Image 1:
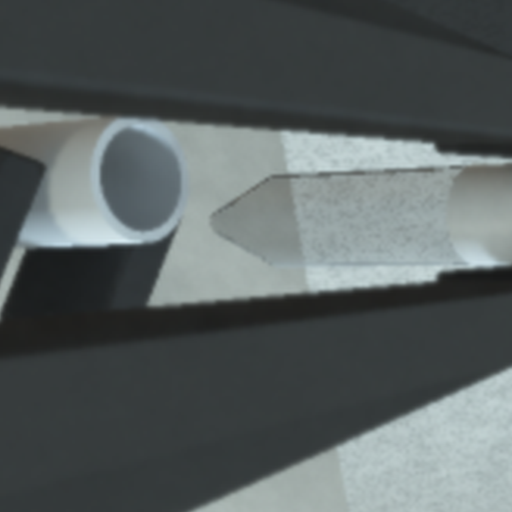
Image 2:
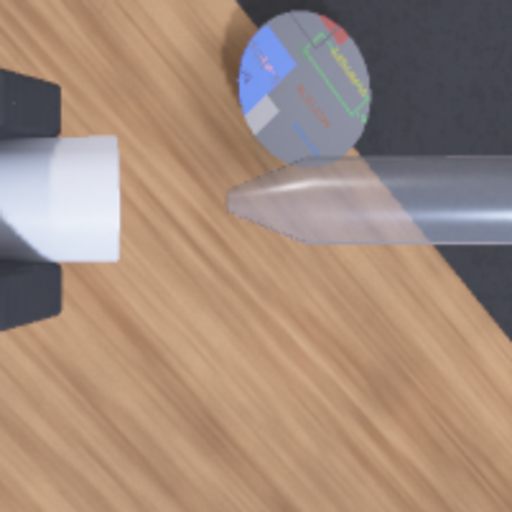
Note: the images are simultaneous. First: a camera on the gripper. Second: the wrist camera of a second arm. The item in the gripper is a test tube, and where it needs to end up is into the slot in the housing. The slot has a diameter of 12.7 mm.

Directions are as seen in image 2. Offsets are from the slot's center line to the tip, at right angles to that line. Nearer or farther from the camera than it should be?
nearer
